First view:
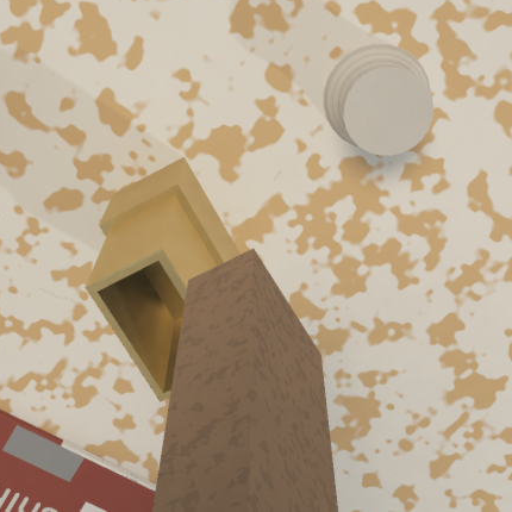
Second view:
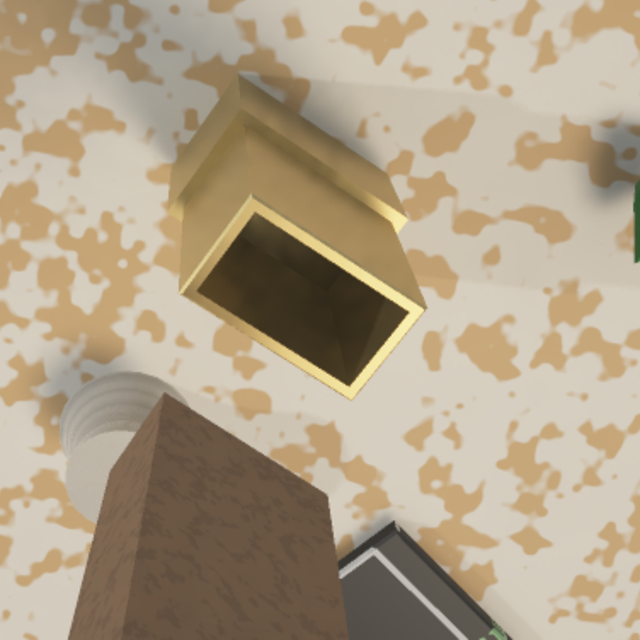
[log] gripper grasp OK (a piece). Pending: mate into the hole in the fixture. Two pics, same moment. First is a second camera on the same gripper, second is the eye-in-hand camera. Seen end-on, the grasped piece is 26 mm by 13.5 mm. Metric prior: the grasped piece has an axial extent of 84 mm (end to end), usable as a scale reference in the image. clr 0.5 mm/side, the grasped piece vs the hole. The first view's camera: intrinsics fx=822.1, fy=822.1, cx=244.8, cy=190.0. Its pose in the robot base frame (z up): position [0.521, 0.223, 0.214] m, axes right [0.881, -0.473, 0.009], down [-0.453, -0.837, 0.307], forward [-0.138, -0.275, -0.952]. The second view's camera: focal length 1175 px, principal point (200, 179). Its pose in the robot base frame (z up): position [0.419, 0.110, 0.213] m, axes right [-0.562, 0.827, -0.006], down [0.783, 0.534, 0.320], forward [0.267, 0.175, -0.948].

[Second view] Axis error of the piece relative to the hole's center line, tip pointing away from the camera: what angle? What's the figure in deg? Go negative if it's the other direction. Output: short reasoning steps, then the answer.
If it were straight, the piece would be seen about 33° from end-on
It's seen about 26° from end-on
Its tail end leans 33 - 26 = 7° toward the camera, so its tip points away from the camera
Final answer: 7
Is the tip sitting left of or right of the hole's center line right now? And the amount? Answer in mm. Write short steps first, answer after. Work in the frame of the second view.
Tip at (218, 478), hole at (303, 301)
Gap along the axis ≈ 15.8 mm
Pushed straight in, it lands at (217, 418)
Its miss has a component of 95.7 px left
Scale that way ≈ 6.91 px/mm
Offset = 95.7 / 6.91 = 13.8 mm
Final answer: Left, 13.8 mm
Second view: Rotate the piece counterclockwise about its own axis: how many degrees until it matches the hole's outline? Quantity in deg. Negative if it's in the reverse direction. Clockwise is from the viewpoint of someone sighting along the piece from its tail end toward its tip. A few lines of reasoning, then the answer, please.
Across its tip, its midline runs from (145, 432) to (291, 524)
Matched to the hole, that would run from (146, 431) to (290, 525)
So it's rolled about 1° counterclockwise
Final answer: -1
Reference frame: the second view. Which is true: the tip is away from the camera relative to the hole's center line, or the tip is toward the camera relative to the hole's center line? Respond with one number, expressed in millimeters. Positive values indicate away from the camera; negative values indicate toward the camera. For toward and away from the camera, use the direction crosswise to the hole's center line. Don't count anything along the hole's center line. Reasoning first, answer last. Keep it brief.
The second view: tip at (218, 478), hole at (303, 301)
The first view: tip at (256, 314), hole at (161, 328)
Let g be the gap along the axis, d the offset away from the second view's camera, and s the offset to the right in the second view
s ≈ -13.9 mm
In the second view it looks 21.3 mm out along the axis: 0.42 g + 0.9 d + 0.09 s = 21.3
In the first view it looks -5.6 mm out along the axis: 0.47 g - 0.87 d - 0.16 s = -5.6
Solving: g = 16.0 mm, d = 17.6 mm
Final answer: 17.6
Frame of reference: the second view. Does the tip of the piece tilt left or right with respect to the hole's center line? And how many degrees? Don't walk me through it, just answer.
Right, 1 degree
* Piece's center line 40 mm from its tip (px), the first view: (254, 471)
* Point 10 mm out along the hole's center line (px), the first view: (156, 352)
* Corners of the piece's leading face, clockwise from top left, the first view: (197, 278), (251, 252), (312, 348), (260, 371)
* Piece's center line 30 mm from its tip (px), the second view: (212, 603)
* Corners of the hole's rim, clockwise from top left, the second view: (255, 211), (410, 312), (349, 387), (196, 291)
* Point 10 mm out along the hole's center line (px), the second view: (309, 332)
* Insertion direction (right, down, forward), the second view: [0.01, -0.32, 0.95]
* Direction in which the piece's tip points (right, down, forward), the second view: [0.04, -0.21, 0.98]
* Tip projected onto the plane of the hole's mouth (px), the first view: (254, 279)
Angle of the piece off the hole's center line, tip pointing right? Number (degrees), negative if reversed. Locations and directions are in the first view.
1
